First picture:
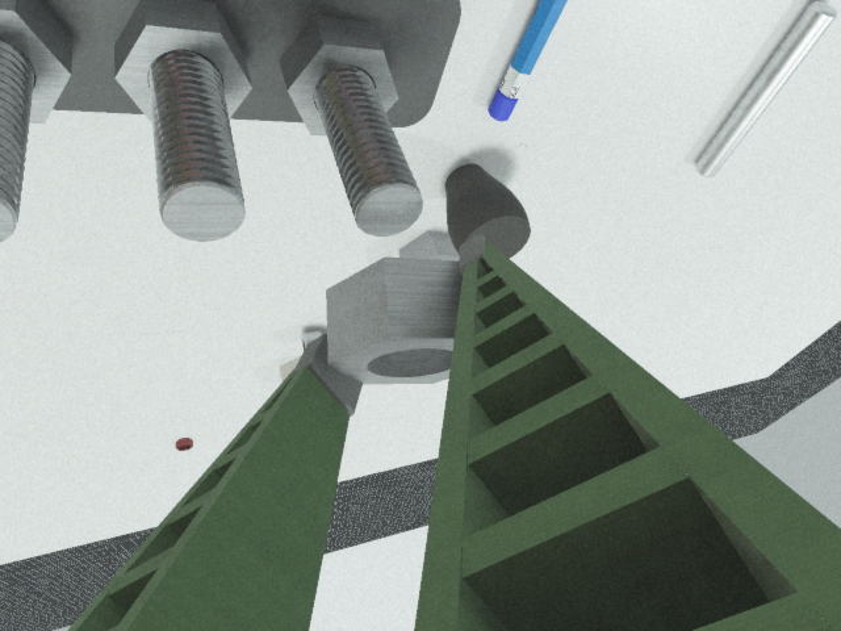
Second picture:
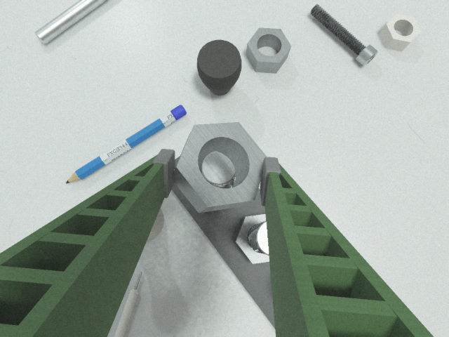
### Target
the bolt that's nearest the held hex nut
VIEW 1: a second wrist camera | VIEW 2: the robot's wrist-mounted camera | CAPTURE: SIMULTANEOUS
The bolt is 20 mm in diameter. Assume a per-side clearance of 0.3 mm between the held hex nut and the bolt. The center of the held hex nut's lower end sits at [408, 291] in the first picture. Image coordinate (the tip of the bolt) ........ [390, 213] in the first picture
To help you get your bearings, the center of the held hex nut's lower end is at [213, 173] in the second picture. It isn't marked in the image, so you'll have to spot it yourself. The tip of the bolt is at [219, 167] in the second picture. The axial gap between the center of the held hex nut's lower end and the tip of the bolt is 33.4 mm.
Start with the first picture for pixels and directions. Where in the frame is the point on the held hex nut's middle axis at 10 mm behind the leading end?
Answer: [412, 333]
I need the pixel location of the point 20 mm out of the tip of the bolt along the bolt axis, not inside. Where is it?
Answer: [411, 268]
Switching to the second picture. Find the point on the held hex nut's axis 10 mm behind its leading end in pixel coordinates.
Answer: [219, 167]
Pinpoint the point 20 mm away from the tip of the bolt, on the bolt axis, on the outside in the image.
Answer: [218, 157]
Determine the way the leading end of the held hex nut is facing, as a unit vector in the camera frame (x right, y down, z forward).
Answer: [-0.28, 0.27, 0.92]
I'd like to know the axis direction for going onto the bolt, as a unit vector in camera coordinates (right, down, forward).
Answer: [0.00, 0.23, 0.97]
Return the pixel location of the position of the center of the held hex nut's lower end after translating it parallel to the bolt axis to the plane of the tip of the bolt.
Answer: [215, 186]
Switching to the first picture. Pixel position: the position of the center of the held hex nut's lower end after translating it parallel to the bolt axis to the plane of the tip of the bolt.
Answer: [371, 190]
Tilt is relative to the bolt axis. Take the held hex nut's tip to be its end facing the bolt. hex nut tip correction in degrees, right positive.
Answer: -13.8
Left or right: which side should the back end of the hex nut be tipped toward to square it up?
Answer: Right
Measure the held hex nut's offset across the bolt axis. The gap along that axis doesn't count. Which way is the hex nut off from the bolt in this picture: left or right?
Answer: left
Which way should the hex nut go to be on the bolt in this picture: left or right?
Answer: right
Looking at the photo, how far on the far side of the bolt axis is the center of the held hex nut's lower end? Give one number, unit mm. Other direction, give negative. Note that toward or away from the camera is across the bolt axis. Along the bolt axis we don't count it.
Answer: -10.4
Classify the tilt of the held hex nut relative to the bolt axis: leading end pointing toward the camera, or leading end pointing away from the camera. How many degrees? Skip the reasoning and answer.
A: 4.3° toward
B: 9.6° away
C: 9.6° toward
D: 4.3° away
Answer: C
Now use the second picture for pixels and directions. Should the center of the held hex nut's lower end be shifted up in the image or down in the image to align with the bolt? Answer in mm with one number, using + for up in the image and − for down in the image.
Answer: +10.6
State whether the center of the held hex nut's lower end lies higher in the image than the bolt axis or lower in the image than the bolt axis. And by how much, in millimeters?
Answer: 10.6 mm lower
